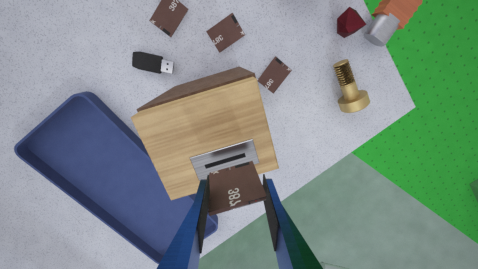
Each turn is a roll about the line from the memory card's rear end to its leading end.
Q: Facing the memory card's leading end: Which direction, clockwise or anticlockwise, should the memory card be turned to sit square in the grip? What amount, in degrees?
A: anticlockwise, 14 degrees

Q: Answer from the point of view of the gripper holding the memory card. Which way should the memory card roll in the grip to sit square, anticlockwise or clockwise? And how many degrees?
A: clockwise, 14 degrees

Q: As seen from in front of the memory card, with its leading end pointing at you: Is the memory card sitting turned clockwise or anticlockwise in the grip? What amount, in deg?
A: clockwise, 14 degrees
